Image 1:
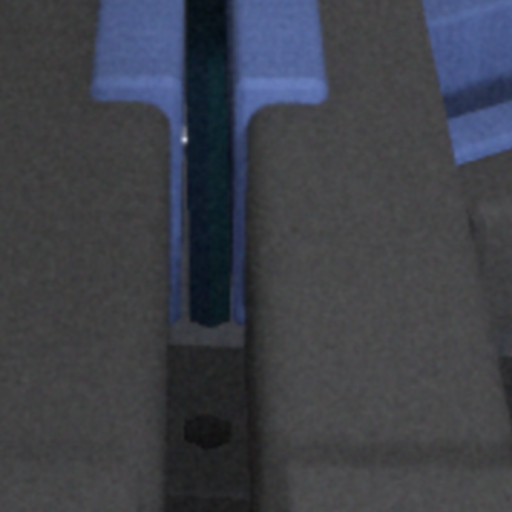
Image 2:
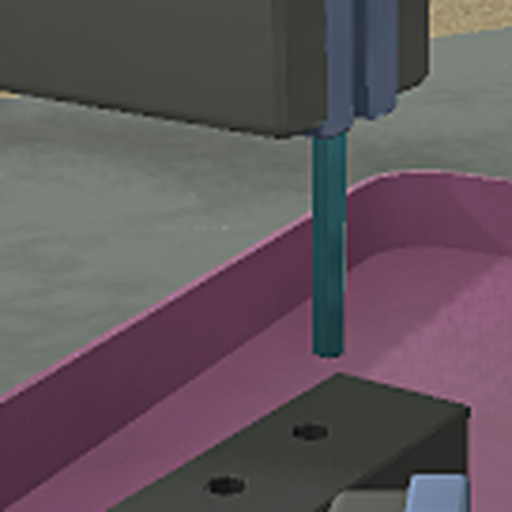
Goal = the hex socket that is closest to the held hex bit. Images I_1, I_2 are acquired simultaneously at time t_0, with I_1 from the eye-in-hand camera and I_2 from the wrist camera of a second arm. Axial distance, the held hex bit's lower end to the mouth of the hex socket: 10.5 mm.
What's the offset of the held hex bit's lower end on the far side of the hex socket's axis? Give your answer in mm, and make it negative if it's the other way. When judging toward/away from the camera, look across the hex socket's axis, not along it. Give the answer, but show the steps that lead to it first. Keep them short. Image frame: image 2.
Image 2: bottom at (328, 352), hex socket at (311, 431)
Image 1: bottom at (209, 315), hex socket at (207, 429)
Let g be the gap along the axis, d the offset away from image 2's camera, and s the offset to the right in image 2
s ≈ 2.1 mm
In image 2 it looks 8.8 mm out along the axis: 0.9 g + 0.43 d = 8.8
In image 1 it looks 0.1 mm across the axis (right is positive): -0.83 d - 0.56 s = 0.1
Solving: g = 10.5 mm, d = -1.5 mm
Answer: -1.5
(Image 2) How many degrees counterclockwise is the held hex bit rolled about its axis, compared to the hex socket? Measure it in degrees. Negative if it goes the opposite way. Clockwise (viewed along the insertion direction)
+2
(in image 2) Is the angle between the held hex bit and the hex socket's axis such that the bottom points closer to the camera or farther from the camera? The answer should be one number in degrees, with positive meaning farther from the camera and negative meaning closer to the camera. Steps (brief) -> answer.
If it were straight, the held hex bit would be seen about 67° from end-on
It's seen about 68° from end-on
Its rear end leans 68 - 67 = 1° farther from the camera, so its bottom points closer to the camera
Answer: -1
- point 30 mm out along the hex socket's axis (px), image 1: (211, 144)
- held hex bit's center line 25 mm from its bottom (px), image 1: (207, 68)
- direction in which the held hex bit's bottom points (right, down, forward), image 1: [0.02, 0.92, 0.38]
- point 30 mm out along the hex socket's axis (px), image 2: (305, 180)
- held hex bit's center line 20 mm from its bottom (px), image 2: (329, 180)
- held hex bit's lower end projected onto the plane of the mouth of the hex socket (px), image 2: (330, 436)
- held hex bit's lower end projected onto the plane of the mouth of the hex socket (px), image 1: (208, 409)
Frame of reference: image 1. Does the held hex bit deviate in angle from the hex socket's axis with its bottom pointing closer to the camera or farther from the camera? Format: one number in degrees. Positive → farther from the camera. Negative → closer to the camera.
-1
